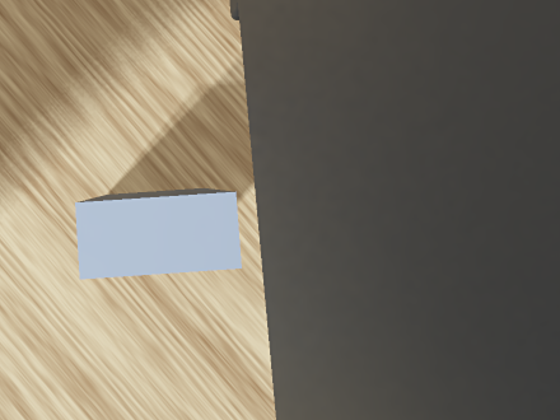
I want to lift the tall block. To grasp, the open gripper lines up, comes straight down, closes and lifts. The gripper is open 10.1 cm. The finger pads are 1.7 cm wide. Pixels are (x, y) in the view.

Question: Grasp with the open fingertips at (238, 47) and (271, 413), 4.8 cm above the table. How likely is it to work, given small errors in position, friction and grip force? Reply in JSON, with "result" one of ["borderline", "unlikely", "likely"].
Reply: {"result": "borderline"}
